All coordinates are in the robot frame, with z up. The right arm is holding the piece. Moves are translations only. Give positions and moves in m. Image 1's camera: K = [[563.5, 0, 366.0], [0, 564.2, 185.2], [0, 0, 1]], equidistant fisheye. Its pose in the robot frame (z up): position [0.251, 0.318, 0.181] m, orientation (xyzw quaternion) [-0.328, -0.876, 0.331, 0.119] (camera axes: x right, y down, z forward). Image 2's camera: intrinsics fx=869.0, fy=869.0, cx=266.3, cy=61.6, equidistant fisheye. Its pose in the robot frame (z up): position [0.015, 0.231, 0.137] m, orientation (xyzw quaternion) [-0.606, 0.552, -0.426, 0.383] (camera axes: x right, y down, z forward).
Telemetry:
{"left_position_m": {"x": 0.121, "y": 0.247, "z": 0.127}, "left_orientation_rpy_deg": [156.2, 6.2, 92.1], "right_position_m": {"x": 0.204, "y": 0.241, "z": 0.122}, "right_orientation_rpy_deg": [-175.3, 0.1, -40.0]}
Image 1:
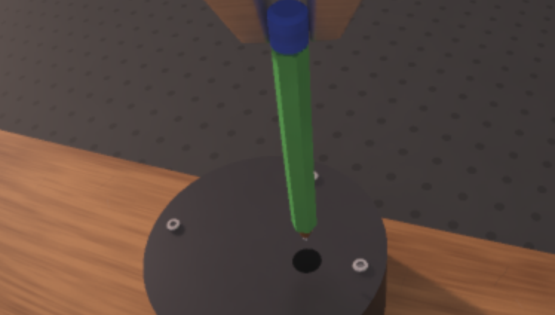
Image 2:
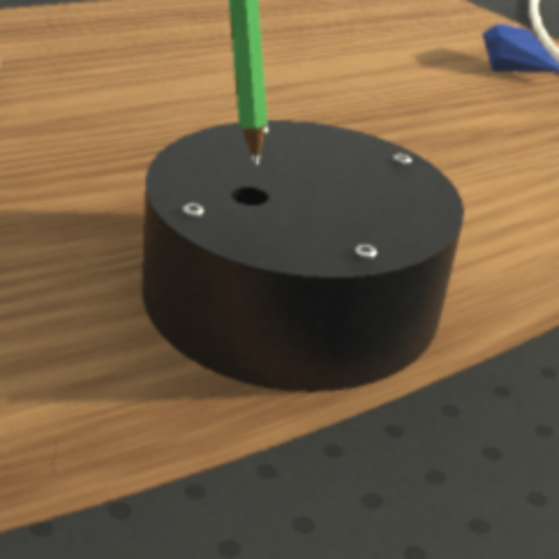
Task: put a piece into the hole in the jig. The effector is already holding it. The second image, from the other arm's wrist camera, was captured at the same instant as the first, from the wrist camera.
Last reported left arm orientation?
[156.2, 6.2, 92.1]
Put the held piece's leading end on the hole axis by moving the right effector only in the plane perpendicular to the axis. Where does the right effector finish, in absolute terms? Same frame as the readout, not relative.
{"x": 0.205, "y": 0.242, "z": 0.122}
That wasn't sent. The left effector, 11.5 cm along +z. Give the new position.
{"x": 0.121, "y": 0.247, "z": 0.242}
